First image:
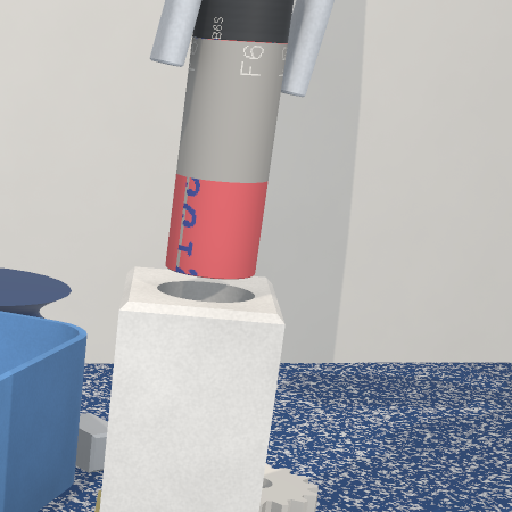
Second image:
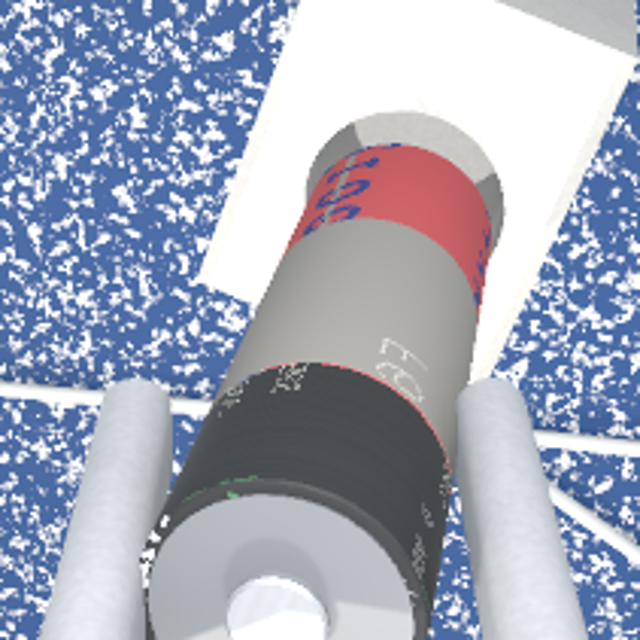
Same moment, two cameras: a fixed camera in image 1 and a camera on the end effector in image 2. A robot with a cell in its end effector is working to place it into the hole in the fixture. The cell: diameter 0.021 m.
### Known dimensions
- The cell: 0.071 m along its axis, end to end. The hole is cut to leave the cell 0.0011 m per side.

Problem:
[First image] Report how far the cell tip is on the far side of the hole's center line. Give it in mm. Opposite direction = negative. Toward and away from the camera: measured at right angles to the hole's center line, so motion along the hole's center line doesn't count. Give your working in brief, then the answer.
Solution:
The first image: tip at [209, 270], hole at [205, 291]
The second image: tip at [397, 231], hole at [403, 206]
Let g be the gap along the axis, d the offset away from the first image's camera, and s the offset to the right in the first image
s ≈ 0.4 mm
In the first image it looks 5.0 mm out along the axis: 0.98 g + 0.2 d = 5.0
In the second image it looks 2.8 mm out along the axis: 0.38 g - 0.92 d + 0.09 s = 2.8
Solving: g = 5.3 mm, d = -0.8 mm
Answer: -0.8

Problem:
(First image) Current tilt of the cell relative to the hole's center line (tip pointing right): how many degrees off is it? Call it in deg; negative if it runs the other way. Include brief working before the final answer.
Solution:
Tip at [209, 270]
50 mm back along its center line: [238, 51]
If it were straight, that would be at [235, 51]
The difference has a component of 2.4 px right
At about 4.55 px/mm, that's 2.4 / 4.55 = 0.5 mm
Its tail end leans asin(0.5 / 50) = 1° that way, so its tip points left
Answer: -1
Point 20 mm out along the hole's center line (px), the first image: [215, 207]
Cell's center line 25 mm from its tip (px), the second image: [366, 330]
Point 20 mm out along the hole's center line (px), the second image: [378, 277]
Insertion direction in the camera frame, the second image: [0.19, -0.32, 0.93]
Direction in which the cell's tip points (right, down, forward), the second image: [0.18, -0.32, 0.93]
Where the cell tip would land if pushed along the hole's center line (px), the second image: [403, 214]
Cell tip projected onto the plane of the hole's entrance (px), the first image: [207, 292]

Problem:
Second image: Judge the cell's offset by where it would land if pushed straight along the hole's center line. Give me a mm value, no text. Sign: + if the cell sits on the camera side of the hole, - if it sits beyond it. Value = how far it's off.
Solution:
-0.9
